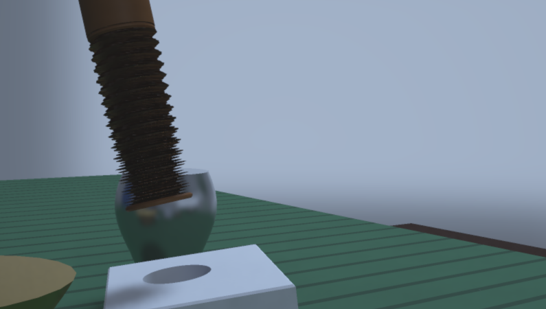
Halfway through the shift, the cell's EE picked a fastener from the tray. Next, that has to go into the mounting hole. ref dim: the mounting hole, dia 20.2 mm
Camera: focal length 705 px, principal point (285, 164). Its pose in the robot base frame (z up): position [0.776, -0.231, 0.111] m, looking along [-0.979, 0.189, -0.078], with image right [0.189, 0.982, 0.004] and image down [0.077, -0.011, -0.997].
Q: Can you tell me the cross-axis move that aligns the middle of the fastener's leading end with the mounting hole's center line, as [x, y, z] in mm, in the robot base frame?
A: [-6.1, 2.2, 0.3]
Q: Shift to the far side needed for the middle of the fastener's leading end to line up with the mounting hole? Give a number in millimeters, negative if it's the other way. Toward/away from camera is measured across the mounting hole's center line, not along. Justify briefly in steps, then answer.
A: Leading end at (159, 204), mounting hole at (177, 273)
Gap along the axis ≈ 22.0 mm
Pushed straight in, it lands at (170, 280)
Its miss has a component of 5.0 px to the near side
Scale that way ≈ 0.82 px/mm
Offset = 5.0 / 0.82 = 6.1 mm
Answer: 6.1
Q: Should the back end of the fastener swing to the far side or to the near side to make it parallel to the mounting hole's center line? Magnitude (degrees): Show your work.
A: If it were straight, the fastener would be seen about 82° from end-on
It's seen about 90° from end-on
Its back end leans 90 - 82 = 8° to the far side, so its leading end points to the near side
Answer: 8° to the near side
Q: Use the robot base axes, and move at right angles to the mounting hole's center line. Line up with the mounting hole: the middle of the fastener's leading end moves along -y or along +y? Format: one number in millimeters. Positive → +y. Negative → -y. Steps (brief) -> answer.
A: Move right ≈ 2.2 mm, along [0.00, 0.99, 0.12]
Move to the far side ≈ 6.1 mm, along [-1.00, 0.00, 0.00]
y: 2.2 × 0.99 + 6.1 × 0.0 = 2.2 mm
Answer: 2.2
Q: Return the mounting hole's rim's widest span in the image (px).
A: 69
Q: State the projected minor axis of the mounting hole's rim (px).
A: 16
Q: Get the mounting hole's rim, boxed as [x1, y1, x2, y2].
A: [142, 264, 211, 283]
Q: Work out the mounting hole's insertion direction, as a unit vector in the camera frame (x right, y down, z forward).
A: [0.11, 0.99, 0.10]
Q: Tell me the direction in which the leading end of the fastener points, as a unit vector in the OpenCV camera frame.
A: [0.22, 0.98, -0.02]
